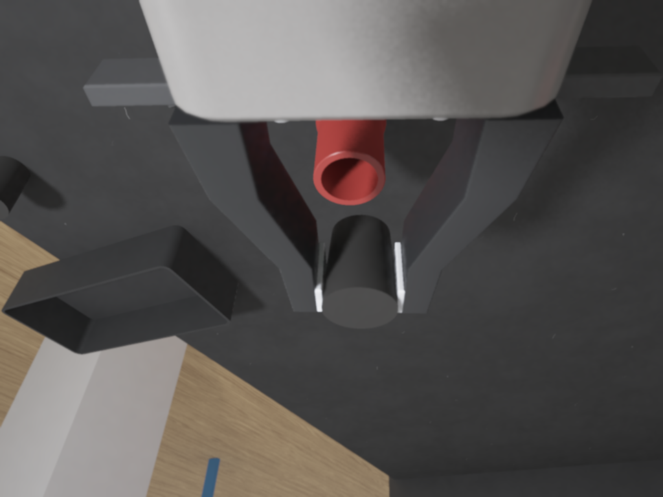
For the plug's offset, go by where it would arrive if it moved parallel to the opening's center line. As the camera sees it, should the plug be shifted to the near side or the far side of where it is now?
the far side

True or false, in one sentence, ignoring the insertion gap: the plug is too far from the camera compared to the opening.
False, it is not too far from the camera.

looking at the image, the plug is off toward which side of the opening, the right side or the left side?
the right side
